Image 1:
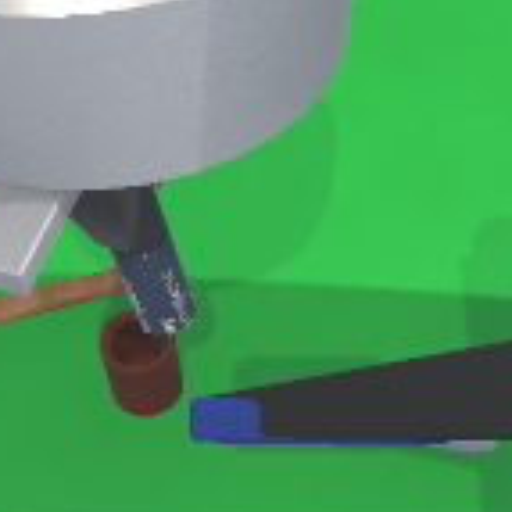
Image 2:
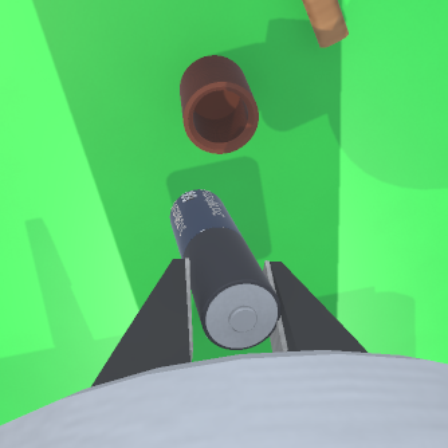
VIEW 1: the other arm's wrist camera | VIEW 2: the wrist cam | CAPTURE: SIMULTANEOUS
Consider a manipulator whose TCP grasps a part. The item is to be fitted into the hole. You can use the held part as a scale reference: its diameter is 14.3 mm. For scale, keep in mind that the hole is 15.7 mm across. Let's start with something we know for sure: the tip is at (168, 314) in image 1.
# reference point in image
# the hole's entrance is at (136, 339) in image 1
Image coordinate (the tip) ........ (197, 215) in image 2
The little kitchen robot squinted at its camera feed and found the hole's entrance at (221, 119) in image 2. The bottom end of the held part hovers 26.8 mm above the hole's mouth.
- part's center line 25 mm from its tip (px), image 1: (139, 239)
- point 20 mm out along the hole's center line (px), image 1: (125, 295)
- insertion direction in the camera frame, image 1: [0.02, 0.50, 0.86]
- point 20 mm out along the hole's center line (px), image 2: (229, 150)
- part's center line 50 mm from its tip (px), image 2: (242, 317)
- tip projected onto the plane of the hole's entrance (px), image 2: (191, 167)
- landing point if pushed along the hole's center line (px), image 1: (179, 373)
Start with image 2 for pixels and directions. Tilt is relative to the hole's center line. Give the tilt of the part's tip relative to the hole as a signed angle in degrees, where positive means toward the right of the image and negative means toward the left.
-7.0°
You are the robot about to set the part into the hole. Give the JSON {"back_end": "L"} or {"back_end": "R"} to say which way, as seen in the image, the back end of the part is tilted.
{"back_end": "R"}
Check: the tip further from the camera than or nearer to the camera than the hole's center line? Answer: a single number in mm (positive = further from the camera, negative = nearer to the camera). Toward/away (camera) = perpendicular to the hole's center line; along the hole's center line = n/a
13
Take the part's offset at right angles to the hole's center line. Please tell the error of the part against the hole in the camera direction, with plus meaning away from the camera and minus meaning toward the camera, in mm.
+13 mm
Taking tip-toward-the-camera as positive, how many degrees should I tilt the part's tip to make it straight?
10.1 degrees
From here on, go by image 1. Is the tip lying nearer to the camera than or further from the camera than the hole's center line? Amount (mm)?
nearer, 14 mm
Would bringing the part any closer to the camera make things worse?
Yes
